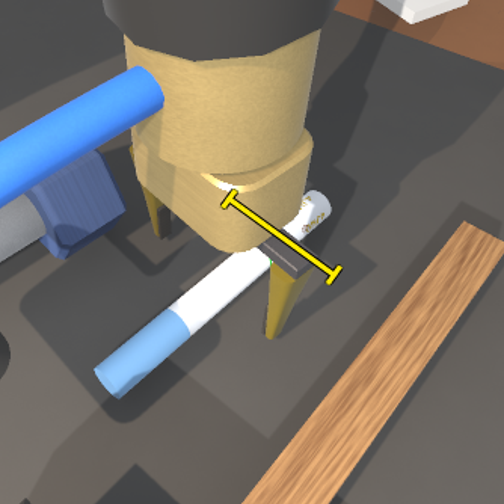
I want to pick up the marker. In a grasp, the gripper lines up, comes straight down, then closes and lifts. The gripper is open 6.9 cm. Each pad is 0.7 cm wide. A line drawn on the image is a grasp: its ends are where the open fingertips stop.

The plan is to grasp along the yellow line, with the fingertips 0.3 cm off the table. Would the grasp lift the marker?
Yes.
